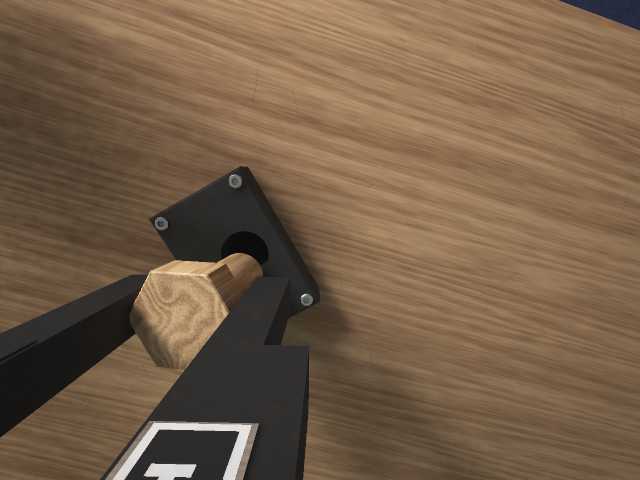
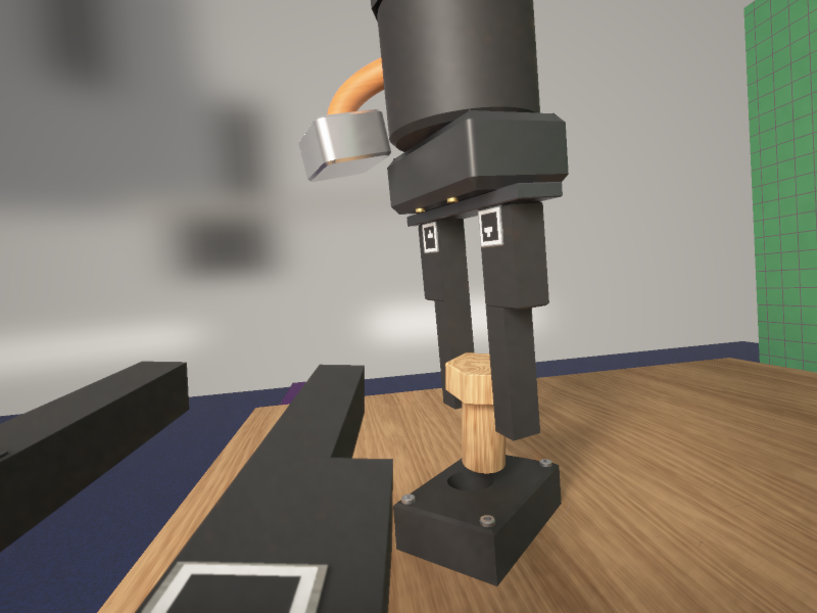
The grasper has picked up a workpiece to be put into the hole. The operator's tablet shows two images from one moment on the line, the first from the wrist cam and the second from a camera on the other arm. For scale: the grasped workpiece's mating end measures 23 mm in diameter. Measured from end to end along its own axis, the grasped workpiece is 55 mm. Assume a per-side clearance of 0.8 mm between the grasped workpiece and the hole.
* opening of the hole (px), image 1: [244, 254]
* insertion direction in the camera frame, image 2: [0.08, 1.00, 0.04]
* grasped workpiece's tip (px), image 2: [483, 461]
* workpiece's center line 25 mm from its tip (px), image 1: [219, 292]
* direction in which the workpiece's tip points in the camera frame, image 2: [0.02, 0.98, 0.20]
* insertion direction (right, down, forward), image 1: [-0.04, -0.18, 0.98]
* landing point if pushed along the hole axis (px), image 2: [484, 477]
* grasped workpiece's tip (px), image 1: [240, 275]
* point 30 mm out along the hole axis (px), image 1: [231, 271]

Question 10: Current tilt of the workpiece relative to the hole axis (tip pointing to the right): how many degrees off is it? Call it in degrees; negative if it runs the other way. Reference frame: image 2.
-4

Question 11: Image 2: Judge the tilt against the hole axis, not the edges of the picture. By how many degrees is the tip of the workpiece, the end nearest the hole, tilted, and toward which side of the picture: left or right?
4° to the left
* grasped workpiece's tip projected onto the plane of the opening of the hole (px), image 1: [244, 270]
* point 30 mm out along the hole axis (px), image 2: [466, 425]
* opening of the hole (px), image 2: [470, 480]
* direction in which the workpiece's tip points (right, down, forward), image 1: [0.13, -0.17, 0.98]
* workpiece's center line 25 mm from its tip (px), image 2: [484, 418]

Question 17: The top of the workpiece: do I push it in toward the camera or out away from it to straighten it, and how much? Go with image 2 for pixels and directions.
Out away from the camera, 9 degrees

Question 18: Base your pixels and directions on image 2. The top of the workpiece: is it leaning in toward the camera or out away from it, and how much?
In toward the camera, 9 degrees

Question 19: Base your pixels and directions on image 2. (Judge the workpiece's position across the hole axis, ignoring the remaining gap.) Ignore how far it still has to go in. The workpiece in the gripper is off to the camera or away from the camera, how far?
Away from the camera, 3.9 mm.

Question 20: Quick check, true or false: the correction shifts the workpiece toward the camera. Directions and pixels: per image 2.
True
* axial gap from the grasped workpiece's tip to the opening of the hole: 8.7 mm
